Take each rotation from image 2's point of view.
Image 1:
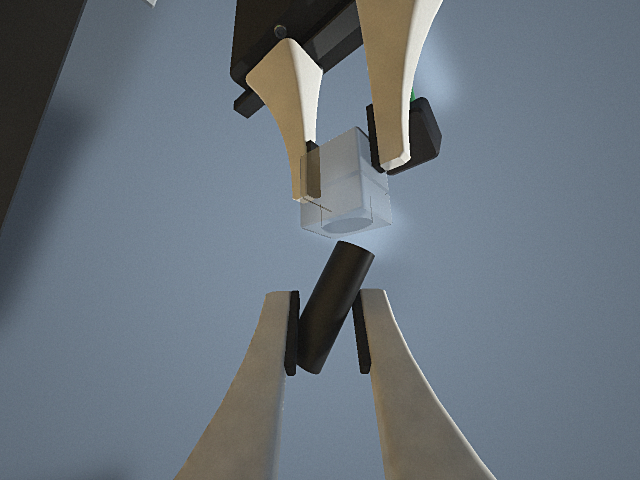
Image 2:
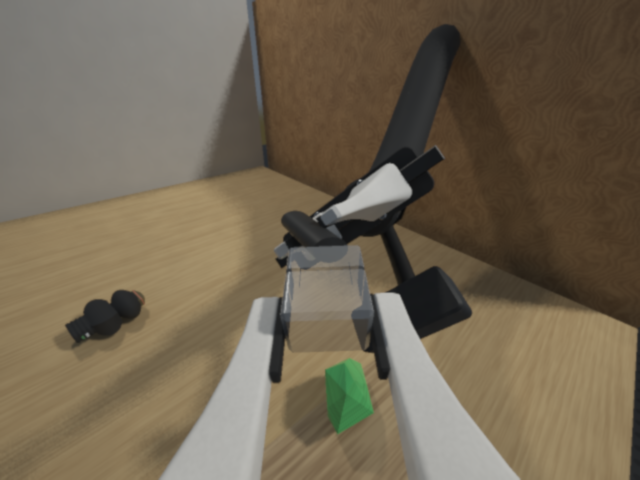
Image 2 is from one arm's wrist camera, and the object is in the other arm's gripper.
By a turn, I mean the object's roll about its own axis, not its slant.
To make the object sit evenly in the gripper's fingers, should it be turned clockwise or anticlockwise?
clockwise
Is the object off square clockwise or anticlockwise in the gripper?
anticlockwise
